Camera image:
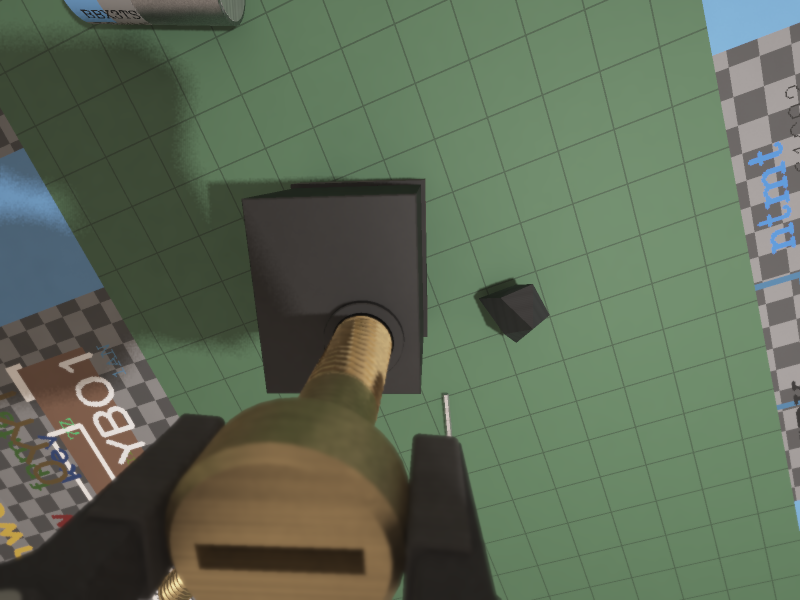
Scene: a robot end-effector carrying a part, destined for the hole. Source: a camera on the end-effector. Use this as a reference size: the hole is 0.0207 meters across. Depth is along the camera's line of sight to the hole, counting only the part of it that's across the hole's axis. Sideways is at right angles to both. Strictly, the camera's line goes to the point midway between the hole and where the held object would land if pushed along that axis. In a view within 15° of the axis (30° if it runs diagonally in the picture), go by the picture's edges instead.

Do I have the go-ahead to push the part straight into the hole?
Yes. It's lined up and straight, so push it straight in.
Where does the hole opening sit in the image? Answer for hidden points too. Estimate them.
(362, 342)
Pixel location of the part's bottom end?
(363, 342)
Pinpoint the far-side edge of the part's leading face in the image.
(354, 365)
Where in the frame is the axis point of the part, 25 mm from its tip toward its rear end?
(349, 376)
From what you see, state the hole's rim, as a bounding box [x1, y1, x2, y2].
[332, 312, 393, 370]
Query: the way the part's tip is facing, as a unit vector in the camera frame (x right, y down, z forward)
[0.07, -0.29, 0.95]
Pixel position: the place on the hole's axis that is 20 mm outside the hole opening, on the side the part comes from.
(352, 368)
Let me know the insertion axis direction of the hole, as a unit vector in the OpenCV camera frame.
[0.07, -0.29, 0.95]
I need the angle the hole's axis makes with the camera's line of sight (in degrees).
24 degrees
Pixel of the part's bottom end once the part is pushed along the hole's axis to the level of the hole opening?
(363, 342)
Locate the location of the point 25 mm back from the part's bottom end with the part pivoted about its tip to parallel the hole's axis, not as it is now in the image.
(350, 376)
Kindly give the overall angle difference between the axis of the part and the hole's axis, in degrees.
0 degrees
